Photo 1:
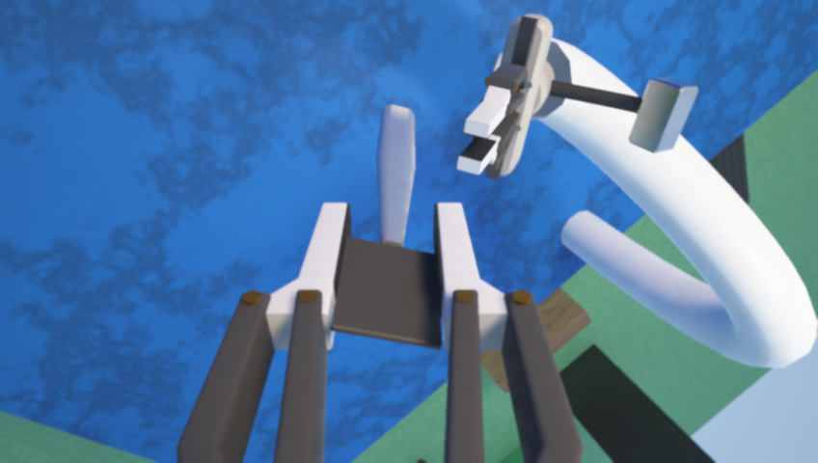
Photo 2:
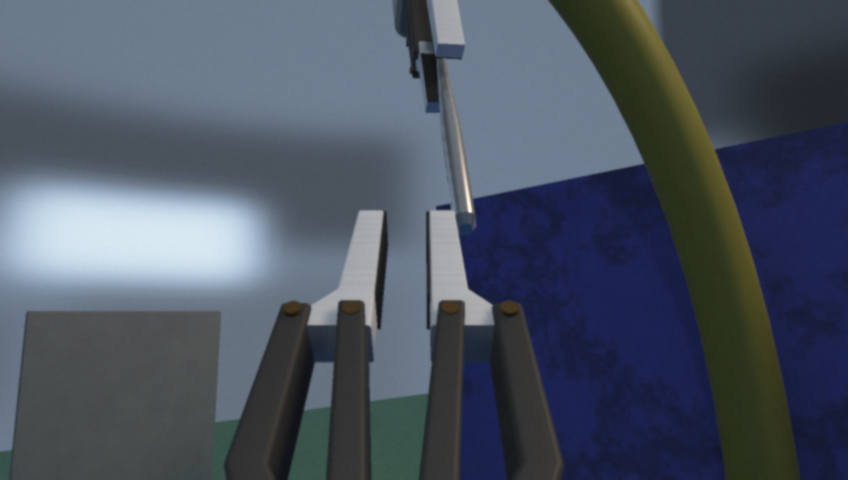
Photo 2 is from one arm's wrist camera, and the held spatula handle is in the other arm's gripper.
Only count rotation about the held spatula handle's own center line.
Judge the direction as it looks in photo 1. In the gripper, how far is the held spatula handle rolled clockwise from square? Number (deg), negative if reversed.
14
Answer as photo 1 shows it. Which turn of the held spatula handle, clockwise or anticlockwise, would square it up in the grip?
Anticlockwise
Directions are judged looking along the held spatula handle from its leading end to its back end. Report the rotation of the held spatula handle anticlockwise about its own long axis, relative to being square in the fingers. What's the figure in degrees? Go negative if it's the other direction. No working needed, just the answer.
14
